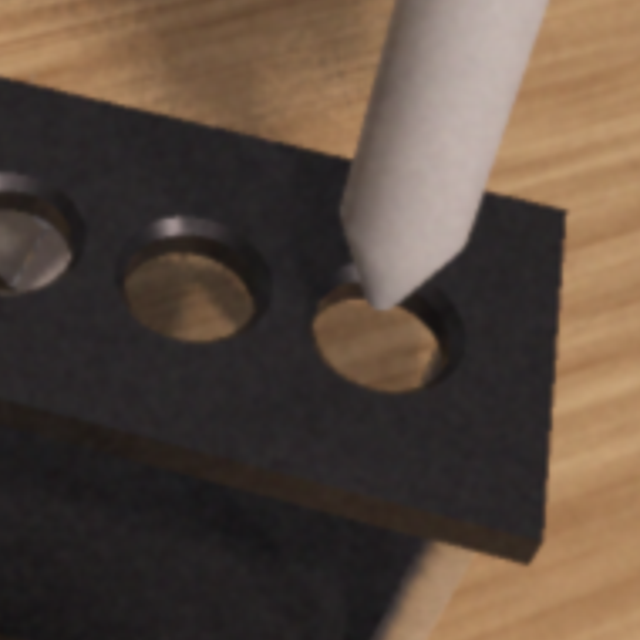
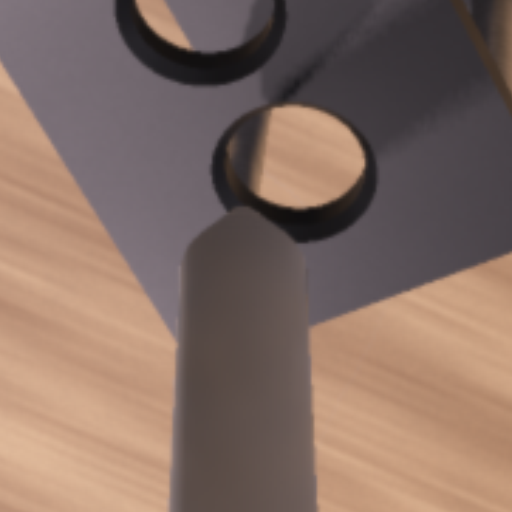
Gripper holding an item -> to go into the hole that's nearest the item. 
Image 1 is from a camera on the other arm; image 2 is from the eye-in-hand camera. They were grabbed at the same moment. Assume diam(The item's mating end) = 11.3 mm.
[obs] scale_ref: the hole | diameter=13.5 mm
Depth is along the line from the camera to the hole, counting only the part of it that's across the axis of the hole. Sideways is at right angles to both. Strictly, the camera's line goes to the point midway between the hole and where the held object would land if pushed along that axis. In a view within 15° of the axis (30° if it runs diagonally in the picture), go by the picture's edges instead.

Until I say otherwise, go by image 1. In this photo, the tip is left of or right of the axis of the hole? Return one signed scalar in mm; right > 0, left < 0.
-1.3
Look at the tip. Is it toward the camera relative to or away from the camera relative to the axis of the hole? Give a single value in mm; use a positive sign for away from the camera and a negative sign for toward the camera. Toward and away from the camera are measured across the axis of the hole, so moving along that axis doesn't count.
-4.0
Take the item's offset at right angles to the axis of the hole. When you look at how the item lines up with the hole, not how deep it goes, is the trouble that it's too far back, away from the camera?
No
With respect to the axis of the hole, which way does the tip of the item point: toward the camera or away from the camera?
toward
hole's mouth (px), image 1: (384, 326)
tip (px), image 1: (380, 299)
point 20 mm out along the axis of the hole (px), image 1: (436, 193)
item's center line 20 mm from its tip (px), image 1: (429, 135)
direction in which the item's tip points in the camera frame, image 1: [-0.04, 0.73, 0.68]
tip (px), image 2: (243, 219)
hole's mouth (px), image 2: (294, 173)
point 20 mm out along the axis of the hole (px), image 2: (279, 294)
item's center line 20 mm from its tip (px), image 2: (243, 332)
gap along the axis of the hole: 8.3 mm
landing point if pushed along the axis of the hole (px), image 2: (250, 171)
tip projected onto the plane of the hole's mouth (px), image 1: (360, 350)
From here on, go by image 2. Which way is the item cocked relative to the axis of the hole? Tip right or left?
left
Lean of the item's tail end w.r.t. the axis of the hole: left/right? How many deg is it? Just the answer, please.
4 deg right
